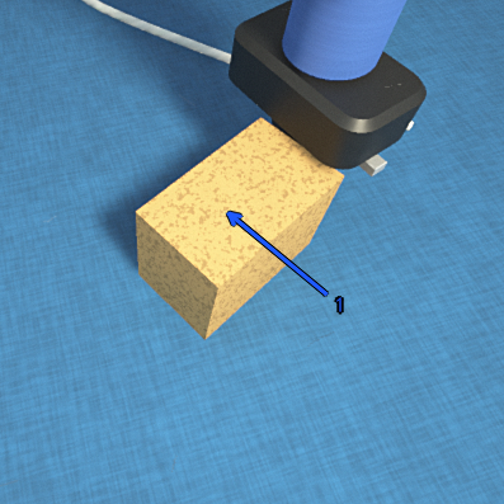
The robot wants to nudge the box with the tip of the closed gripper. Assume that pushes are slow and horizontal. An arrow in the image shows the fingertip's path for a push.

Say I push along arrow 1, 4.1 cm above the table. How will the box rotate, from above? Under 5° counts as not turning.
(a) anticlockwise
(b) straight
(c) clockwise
b
